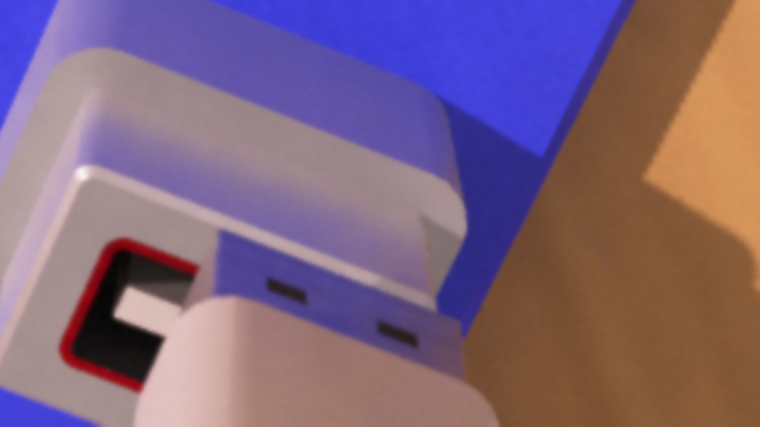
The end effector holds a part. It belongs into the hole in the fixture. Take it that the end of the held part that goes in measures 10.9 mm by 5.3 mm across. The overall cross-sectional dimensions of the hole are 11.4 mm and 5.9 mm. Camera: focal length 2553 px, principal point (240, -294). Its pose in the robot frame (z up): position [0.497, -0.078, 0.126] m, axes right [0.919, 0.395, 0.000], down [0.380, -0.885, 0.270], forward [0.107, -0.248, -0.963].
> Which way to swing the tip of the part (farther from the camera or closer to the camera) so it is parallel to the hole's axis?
closer

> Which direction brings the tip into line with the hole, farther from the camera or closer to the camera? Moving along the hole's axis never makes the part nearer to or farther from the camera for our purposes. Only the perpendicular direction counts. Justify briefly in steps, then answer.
Tip at (315, 325), hole at (210, 345)
Gap along the axis ≈ 6.7 mm
Pushed straight in, it lands at (311, 249)
Its miss has a component of 94.8 px closer to the camera
Scale that way ≈ 20.41 px/mm
Offset = 94.8 / 20.41 = 4.6 mm
Answer: farther

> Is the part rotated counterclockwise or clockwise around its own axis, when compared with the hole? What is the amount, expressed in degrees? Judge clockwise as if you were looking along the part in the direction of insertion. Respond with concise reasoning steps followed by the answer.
Across its tip, its midline runs from (194, 278) to (436, 372)
Matched to the hole, that would run from (194, 277) to (435, 374)
So it's rolled about 1° counterclockwise
Answer: counterclockwise, 1°

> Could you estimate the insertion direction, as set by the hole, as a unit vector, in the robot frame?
[0.00, 0.00, -1.00]

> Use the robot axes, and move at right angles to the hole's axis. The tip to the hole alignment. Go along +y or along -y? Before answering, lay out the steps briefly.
Move right ≈ -4.5 mm, along [0.91, 0.41, 0.00]
Move farther from the camera ≈ 4.6 mm, along [0.41, -0.91, 0.00]
y: -4.5 × 0.41 + 4.6 × -0.91 = -6.0 mm
Answer: -y

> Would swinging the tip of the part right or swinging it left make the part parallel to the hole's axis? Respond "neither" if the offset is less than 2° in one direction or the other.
neither

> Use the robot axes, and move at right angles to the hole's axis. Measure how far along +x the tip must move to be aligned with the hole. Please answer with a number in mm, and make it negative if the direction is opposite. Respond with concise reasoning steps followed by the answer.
Move right ≈ -4.5 mm, along [0.91, 0.41, 0.00]
Move farther from the camera ≈ 4.6 mm, along [0.41, -0.91, 0.00]
x: -4.5 × 0.91 + 4.6 × 0.41 = -2.2 mm
Answer: -2.2

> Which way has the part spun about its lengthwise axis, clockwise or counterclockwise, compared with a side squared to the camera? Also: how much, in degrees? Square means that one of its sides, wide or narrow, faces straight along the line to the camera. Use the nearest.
clockwise, 24°

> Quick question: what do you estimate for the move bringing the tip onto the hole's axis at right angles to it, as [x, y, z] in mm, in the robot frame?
[-2.2, -6.1, 0.0]
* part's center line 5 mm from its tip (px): (316, 386)
